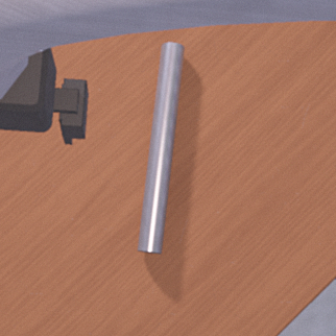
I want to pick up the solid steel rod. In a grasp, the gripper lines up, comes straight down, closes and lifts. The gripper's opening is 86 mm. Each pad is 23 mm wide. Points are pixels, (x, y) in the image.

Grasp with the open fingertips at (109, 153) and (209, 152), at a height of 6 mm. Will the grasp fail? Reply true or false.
false
